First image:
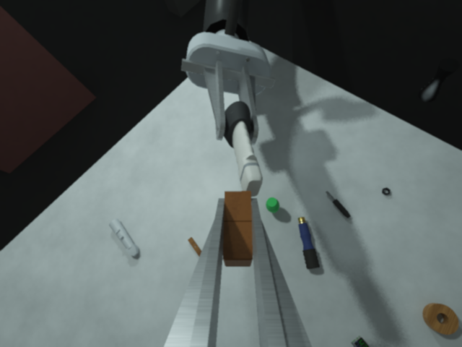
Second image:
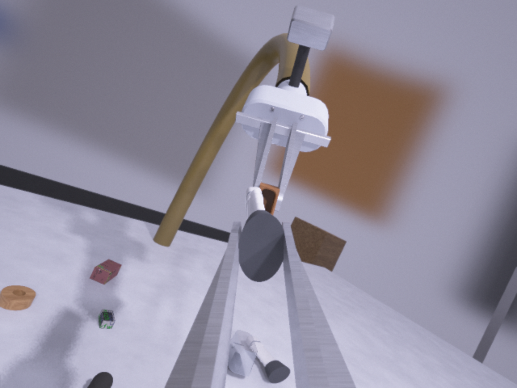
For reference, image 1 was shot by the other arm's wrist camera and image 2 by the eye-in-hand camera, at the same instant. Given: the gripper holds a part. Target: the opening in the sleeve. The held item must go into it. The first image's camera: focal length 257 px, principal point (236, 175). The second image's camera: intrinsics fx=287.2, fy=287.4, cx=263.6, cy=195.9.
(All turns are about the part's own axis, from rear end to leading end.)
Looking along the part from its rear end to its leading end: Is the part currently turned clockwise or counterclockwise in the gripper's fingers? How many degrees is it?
3.7° clockwise
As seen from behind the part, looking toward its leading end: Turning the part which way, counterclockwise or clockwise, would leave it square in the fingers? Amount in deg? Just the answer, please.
3.7° counterclockwise
